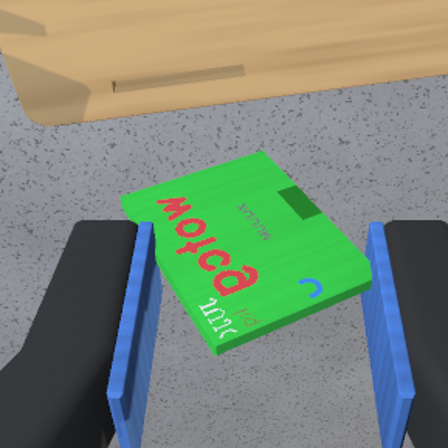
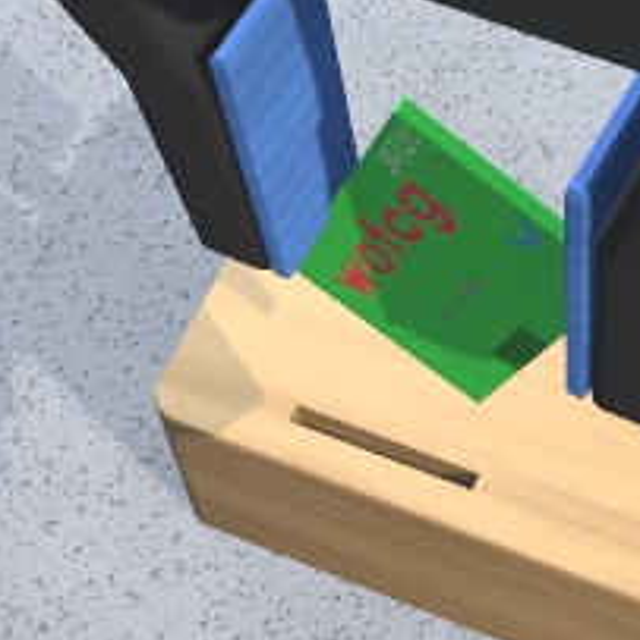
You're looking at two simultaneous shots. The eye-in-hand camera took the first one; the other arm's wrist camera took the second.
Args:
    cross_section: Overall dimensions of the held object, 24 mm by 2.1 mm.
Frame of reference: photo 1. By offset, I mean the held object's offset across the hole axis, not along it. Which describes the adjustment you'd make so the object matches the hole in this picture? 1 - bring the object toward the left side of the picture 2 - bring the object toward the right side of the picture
1
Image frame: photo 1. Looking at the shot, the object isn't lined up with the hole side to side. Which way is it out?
Right
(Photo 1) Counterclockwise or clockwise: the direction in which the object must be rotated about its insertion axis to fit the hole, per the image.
counterclockwise
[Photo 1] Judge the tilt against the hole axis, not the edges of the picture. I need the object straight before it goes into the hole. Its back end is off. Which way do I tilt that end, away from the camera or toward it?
Away from the camera.
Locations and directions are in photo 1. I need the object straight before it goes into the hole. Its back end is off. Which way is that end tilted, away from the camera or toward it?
Toward the camera.
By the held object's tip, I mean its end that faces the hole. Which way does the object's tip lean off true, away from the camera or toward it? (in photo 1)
Away
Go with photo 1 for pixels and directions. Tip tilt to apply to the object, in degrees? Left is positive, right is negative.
-23°
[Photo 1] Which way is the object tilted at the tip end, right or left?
Left
